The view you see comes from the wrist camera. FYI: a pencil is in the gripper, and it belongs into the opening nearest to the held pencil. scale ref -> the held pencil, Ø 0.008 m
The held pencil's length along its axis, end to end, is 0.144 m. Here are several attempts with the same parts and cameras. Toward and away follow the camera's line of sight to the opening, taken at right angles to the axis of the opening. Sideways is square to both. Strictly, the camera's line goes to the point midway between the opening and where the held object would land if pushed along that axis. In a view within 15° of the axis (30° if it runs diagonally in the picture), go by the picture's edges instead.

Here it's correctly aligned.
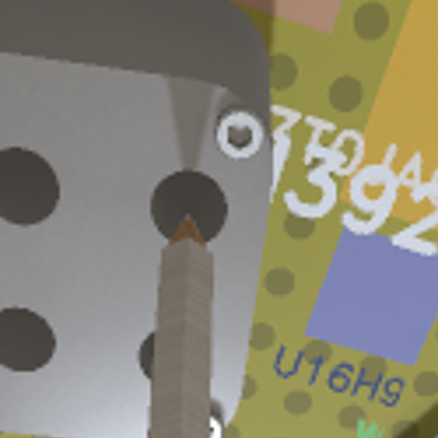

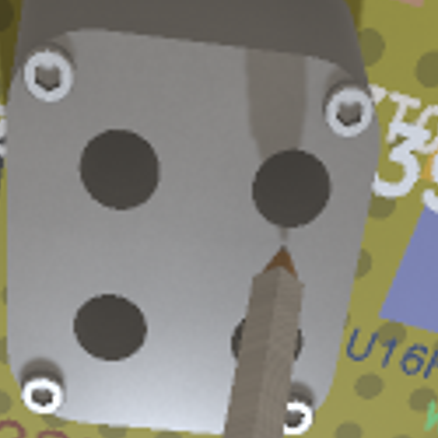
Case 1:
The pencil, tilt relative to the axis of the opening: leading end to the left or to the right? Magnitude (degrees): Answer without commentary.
8° right

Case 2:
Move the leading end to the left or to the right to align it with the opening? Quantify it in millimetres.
2.1 mm right

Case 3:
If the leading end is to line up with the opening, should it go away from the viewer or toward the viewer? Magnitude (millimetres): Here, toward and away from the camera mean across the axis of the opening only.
7.8 mm toward

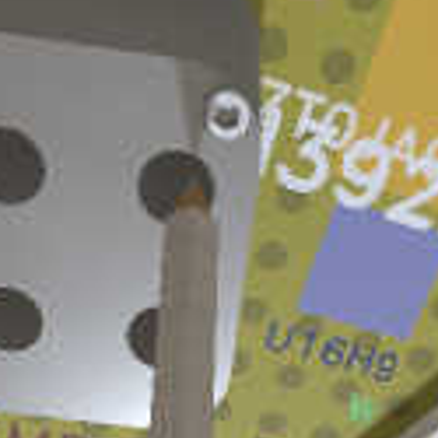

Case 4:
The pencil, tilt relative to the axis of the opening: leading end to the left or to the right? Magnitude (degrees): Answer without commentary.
0°

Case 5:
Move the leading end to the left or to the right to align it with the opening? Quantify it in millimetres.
2.3 mm left

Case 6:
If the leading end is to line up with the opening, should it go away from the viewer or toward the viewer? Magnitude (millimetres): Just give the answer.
2.4 mm away

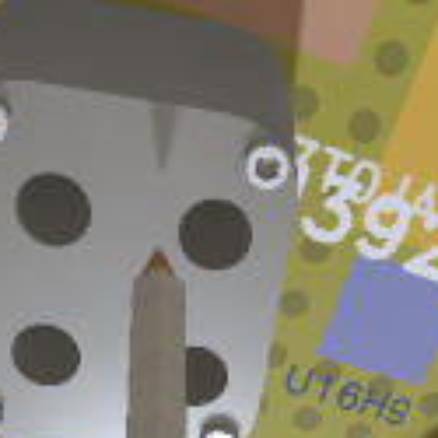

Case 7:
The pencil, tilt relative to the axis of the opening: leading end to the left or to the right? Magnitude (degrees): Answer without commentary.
2° left

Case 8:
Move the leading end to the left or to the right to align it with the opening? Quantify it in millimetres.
8.1 mm right

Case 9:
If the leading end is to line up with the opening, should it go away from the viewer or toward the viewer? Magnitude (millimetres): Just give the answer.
0.8 mm away

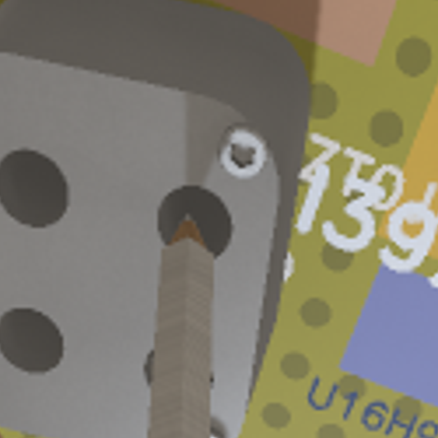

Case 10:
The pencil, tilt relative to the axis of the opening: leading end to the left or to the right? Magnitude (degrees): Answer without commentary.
10° left

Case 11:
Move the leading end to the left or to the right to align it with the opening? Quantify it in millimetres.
1.2 mm right

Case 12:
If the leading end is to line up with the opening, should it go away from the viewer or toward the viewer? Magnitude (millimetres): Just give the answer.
0.9 mm away

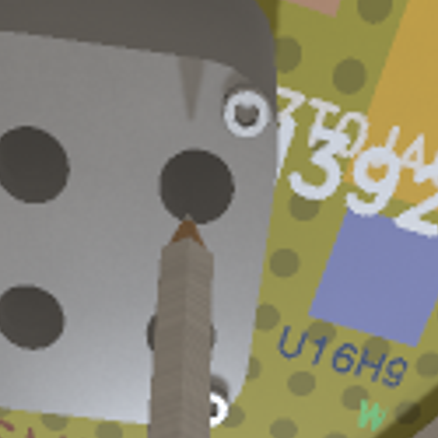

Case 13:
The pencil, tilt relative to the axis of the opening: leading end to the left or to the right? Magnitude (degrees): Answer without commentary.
0°

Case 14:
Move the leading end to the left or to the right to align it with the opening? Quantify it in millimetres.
1.0 mm right

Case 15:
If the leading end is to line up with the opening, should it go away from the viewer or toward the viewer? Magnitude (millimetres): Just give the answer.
0.3 mm toward

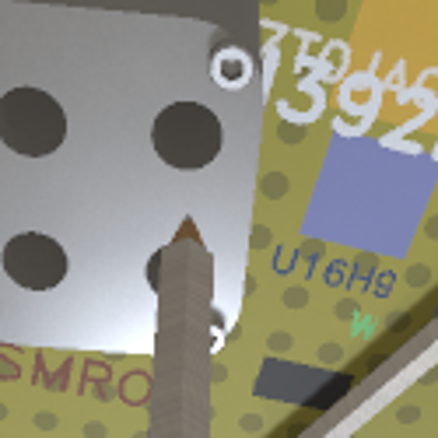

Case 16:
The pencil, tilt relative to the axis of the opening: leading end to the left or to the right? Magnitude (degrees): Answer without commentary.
1° right

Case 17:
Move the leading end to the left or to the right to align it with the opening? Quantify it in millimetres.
0.3 mm left

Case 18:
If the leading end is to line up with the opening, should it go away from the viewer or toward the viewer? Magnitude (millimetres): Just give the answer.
2.9 mm away

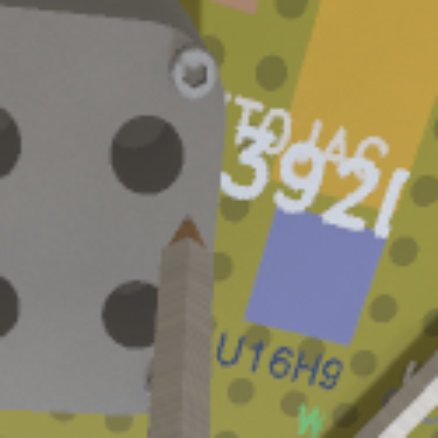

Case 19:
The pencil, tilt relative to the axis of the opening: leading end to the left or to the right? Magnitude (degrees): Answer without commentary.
10° right

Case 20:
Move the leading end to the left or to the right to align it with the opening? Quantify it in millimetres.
2.9 mm left

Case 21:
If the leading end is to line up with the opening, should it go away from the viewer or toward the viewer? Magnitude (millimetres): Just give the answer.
4.9 mm toward
